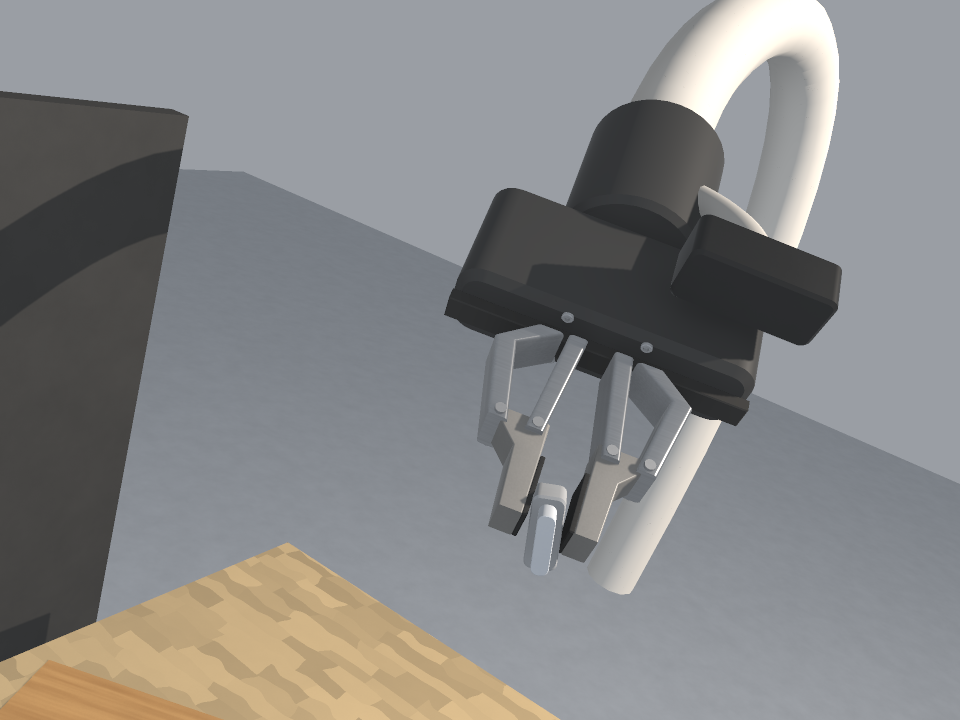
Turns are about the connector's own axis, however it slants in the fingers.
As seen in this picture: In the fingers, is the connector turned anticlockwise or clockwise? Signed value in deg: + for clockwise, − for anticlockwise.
-13

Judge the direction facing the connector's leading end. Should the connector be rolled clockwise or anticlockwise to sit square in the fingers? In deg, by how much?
Clockwise, 13°
